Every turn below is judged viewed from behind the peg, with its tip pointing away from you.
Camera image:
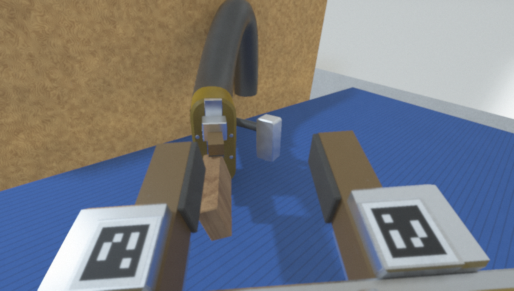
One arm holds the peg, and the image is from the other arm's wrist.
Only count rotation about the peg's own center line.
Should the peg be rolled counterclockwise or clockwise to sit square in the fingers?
counterclockwise

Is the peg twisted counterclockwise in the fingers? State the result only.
no
